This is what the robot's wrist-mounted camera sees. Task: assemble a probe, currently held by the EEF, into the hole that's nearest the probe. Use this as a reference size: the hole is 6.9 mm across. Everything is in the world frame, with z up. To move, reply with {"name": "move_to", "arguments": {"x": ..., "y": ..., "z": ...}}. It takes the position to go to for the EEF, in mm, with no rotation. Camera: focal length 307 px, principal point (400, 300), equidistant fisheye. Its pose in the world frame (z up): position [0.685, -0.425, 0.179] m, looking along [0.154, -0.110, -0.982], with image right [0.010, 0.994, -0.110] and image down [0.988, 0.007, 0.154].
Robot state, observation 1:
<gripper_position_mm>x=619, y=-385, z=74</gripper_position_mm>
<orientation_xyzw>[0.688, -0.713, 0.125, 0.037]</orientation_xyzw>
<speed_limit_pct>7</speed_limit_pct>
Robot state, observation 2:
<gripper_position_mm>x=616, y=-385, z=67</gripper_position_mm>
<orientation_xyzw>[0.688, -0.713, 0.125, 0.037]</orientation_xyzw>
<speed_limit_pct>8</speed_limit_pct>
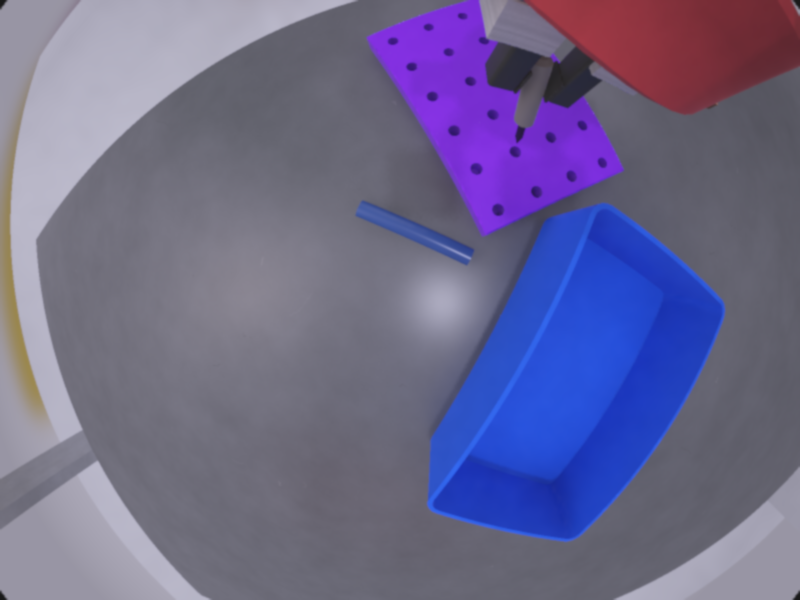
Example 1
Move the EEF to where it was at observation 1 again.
{"name": "move_to", "arguments": {"x": 619, "y": -385, "z": 74}}
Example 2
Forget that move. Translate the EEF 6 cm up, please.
{"name": "move_to", "arguments": {"x": 616, "y": -385, "z": 127}}
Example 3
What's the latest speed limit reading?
8%
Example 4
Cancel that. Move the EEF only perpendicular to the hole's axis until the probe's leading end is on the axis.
{"name": "move_to", "arguments": {"x": 617, "y": -383, "z": 67}}
